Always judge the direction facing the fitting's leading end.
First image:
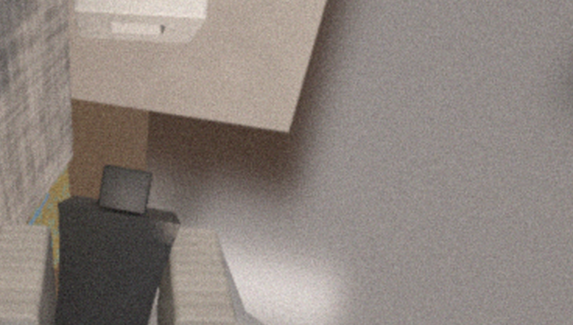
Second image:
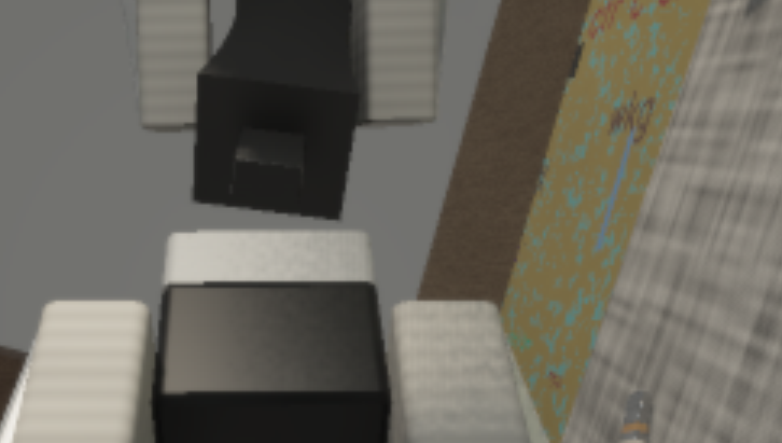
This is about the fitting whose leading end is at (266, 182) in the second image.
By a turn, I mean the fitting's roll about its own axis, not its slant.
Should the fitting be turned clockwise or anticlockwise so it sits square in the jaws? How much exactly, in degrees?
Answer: 5° anticlockwise
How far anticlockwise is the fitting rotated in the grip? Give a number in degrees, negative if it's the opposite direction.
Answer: -5
